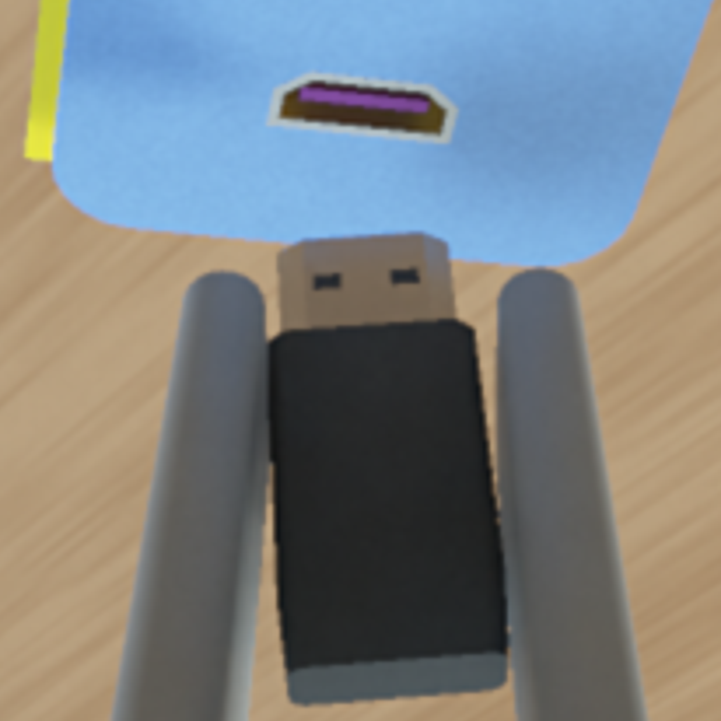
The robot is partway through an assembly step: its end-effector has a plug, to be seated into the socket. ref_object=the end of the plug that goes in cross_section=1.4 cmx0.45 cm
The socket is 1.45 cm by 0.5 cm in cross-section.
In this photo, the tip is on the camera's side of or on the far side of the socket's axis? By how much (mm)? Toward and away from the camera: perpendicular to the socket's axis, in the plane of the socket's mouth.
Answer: Far side, 2.0 mm
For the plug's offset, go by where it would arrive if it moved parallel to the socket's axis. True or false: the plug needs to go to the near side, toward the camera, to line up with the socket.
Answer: True
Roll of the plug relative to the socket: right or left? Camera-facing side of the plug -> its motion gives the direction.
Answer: Left
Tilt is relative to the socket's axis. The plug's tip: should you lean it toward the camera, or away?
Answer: away
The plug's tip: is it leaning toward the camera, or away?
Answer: toward
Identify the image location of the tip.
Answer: [362, 248]
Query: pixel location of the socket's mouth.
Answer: [364, 106]
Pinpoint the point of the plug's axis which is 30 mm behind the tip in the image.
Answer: [392, 608]
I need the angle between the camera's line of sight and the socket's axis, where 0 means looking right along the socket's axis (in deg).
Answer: 44 deg
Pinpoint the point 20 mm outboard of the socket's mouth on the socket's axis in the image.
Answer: [371, 282]
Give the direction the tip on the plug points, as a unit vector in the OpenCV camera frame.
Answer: [-0.08, -0.73, 0.68]
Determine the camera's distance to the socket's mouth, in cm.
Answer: 17.2 cm
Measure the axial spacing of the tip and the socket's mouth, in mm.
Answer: 14.5 mm
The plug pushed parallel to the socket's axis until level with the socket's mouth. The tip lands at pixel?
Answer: [358, 123]
